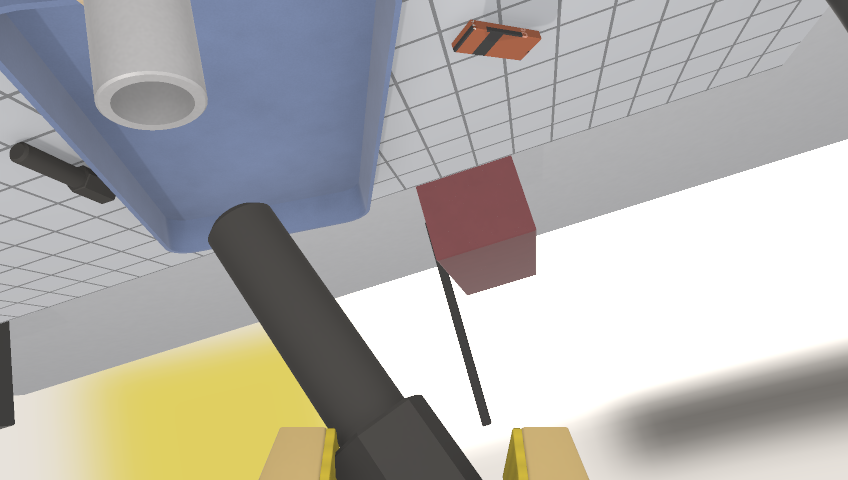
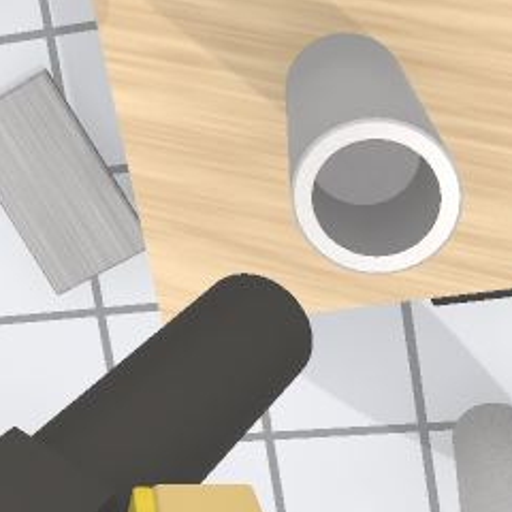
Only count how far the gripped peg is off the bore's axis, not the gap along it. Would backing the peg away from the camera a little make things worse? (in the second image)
Yes
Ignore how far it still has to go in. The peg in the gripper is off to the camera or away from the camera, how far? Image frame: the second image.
Away from the camera, 3 mm.
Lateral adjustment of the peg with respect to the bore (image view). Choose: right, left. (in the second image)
Right
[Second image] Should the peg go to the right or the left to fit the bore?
It should go to the right.
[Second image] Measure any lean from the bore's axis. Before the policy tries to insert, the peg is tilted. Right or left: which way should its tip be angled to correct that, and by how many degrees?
Left, 22 degrees
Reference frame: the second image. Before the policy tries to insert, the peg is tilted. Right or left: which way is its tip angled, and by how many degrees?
Right, 22 degrees
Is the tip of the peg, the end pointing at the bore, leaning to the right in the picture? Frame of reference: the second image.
Yes
